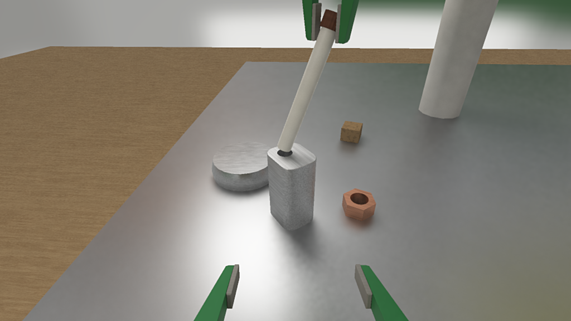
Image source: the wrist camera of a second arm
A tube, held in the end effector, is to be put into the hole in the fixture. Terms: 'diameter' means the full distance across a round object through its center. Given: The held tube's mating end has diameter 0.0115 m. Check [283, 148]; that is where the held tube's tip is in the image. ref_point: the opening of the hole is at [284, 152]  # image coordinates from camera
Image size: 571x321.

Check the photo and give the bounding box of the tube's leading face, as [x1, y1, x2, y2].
[277, 145, 289, 151]
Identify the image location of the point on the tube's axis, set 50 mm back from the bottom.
[306, 88]
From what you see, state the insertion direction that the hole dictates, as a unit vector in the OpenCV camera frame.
[0.01, 0.84, 0.54]
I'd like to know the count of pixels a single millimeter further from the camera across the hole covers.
0.7
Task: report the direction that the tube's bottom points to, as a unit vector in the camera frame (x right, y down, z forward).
[-0.34, 0.85, 0.41]
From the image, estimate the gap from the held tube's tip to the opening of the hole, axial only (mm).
3 mm
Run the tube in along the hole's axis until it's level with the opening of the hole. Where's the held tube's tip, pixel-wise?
[283, 152]
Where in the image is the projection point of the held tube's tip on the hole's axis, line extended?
[284, 149]
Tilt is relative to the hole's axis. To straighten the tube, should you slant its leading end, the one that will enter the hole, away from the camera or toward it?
away
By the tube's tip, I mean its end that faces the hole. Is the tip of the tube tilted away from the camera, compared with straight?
No
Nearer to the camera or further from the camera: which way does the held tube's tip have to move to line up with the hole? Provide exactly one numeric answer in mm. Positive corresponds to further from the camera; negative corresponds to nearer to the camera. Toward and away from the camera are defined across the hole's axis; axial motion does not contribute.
-1
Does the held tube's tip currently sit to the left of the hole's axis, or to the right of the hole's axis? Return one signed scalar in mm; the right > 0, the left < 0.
-1
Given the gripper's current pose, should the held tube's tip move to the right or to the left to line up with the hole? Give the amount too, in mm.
right, 1 mm
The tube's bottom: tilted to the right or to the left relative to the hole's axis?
left
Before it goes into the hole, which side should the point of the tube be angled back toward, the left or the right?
It should be angled back toward the right.
